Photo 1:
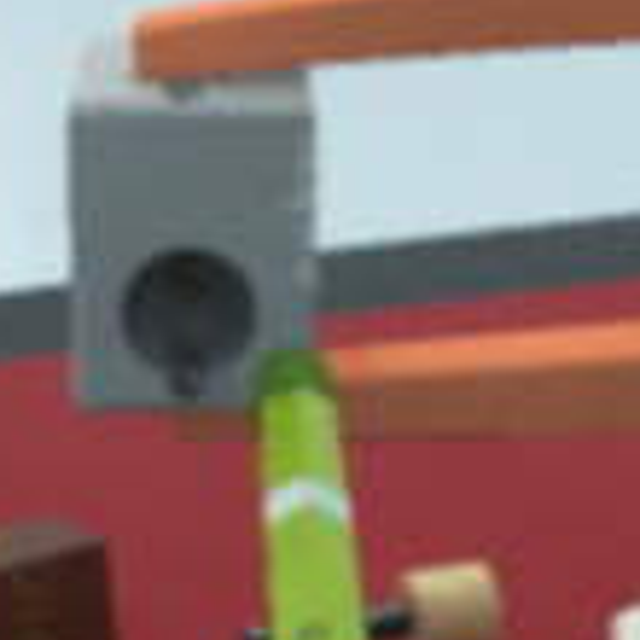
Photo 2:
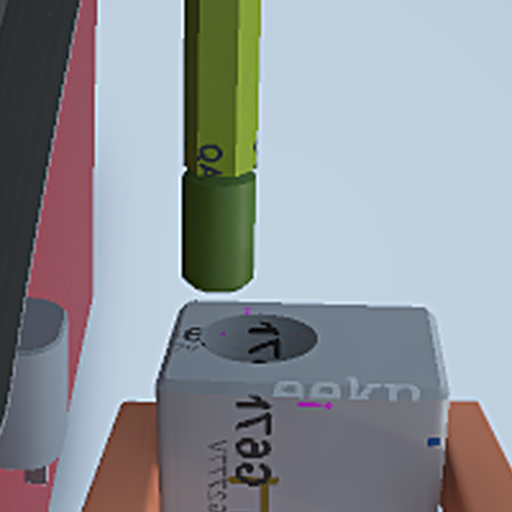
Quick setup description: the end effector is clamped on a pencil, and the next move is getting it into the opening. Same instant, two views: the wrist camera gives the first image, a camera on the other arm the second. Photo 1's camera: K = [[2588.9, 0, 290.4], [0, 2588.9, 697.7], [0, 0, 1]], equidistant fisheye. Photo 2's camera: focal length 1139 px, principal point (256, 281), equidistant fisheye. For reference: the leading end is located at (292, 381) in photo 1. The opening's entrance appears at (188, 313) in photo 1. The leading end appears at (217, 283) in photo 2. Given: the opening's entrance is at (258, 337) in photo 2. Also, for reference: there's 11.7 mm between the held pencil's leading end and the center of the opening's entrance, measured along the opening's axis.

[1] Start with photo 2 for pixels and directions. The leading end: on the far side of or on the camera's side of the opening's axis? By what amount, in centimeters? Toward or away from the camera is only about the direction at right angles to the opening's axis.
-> Camera's side, 1.1 cm
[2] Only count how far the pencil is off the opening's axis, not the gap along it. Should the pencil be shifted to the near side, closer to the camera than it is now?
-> No
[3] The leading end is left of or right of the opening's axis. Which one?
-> Left
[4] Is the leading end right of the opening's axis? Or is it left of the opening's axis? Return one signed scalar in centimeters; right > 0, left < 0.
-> -0.5
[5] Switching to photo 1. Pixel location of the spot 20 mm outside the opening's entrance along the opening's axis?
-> (186, 370)
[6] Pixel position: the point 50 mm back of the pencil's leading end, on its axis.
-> (309, 549)
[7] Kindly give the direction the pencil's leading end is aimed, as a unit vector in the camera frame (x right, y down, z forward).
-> [-0.03, -0.41, 0.91]
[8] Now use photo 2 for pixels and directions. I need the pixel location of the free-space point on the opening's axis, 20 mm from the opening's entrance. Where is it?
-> (259, 187)
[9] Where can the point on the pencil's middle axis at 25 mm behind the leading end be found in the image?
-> (221, 68)
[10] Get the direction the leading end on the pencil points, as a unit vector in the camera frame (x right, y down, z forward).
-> [-0.03, 0.93, 0.38]
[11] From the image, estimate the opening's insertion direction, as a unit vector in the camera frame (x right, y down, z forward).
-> [0.00, 0.93, 0.37]
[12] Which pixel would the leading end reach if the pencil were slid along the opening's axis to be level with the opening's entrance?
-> (218, 374)
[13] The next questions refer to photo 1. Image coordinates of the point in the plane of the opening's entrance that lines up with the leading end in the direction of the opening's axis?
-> (290, 348)
